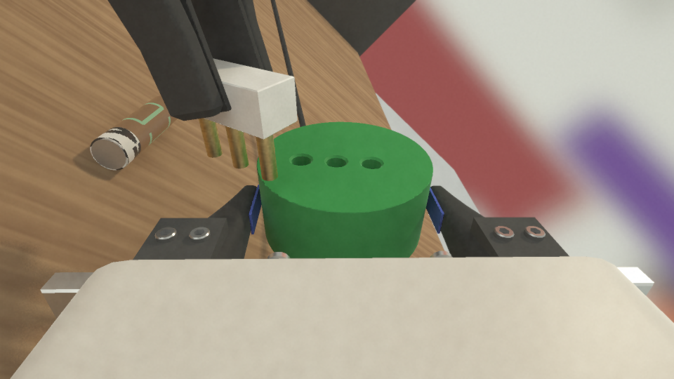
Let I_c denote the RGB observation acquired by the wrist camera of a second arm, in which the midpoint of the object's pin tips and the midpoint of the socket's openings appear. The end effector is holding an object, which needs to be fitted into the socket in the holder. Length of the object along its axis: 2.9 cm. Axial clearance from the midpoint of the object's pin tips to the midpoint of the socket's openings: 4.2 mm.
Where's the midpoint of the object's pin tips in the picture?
(241, 164)
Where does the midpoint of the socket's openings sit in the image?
(336, 161)
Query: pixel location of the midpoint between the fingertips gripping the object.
(229, 103)
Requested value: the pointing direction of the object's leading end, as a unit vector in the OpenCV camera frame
[0.00, 0.82, 0.57]
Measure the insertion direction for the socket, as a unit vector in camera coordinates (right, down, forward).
[-0.02, 0.82, 0.58]
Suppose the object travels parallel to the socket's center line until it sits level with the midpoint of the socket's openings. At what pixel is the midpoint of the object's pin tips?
(242, 176)
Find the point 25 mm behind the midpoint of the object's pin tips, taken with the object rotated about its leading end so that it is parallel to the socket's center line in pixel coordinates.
(228, 84)
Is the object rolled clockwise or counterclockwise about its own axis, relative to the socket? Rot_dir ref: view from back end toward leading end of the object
Clockwise
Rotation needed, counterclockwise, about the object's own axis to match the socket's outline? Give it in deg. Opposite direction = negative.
+31
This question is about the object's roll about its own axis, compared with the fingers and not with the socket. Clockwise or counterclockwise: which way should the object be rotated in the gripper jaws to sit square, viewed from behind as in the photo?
Counterclockwise
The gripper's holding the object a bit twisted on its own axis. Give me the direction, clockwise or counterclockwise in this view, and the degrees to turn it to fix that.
Counterclockwise, 10°
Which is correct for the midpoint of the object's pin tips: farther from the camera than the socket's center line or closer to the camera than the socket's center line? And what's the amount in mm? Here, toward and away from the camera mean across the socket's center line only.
Closer, 6.1 mm
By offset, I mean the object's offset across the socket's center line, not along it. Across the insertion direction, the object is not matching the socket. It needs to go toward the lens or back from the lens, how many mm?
Back from the lens, 6.1 mm.
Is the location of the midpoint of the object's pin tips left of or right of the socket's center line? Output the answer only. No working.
Left
